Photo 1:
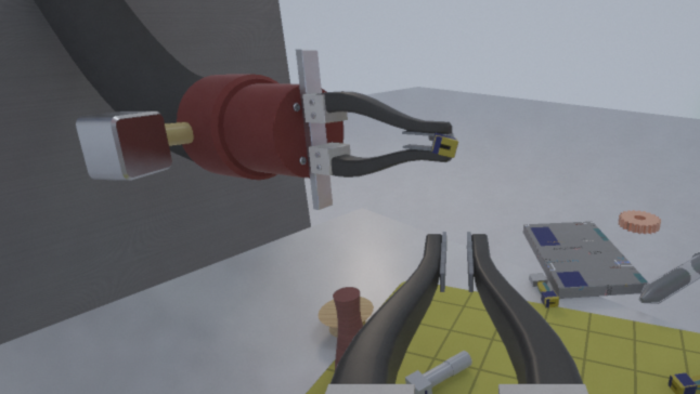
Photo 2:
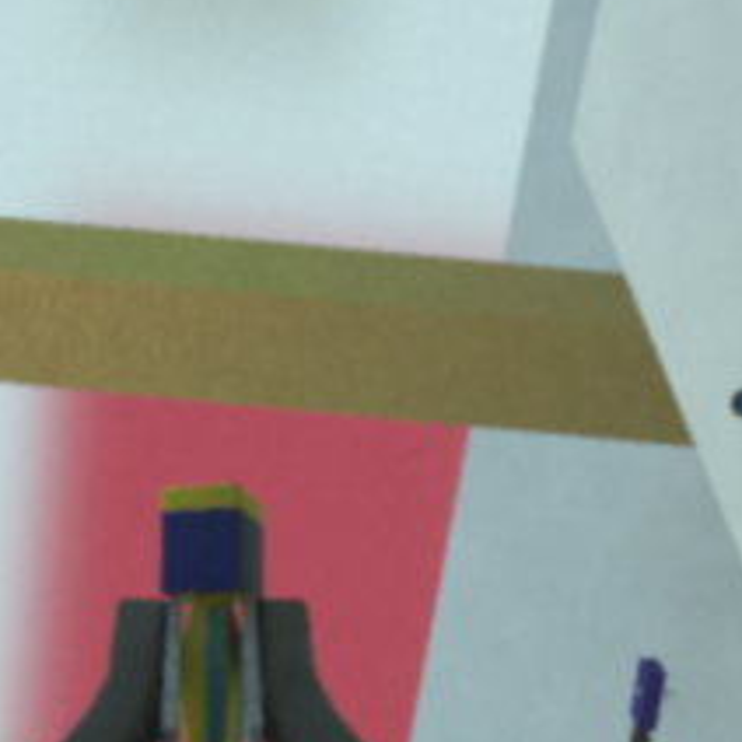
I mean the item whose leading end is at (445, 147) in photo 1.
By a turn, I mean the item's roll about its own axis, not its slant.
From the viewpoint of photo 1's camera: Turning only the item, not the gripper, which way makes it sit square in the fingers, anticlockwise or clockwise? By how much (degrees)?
Anticlockwise, 15.7 degrees
